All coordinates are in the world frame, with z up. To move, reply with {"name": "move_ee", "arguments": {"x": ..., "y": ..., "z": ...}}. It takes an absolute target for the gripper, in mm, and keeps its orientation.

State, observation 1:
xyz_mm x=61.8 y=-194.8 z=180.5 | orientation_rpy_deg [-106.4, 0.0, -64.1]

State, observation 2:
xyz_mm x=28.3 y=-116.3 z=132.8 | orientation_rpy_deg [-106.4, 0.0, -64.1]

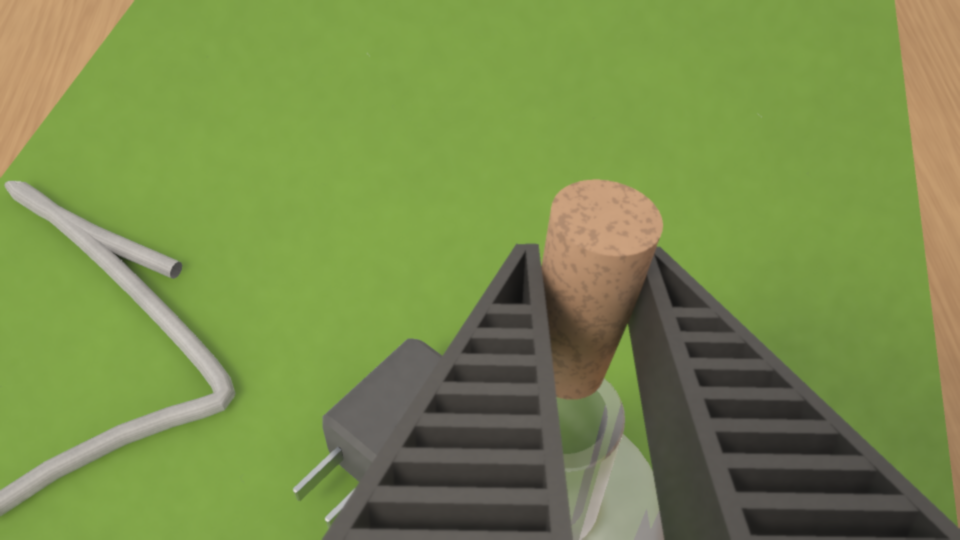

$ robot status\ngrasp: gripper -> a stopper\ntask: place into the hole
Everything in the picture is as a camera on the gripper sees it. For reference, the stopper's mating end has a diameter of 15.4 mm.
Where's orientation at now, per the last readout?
[-106.4, 0.0, -64.1]
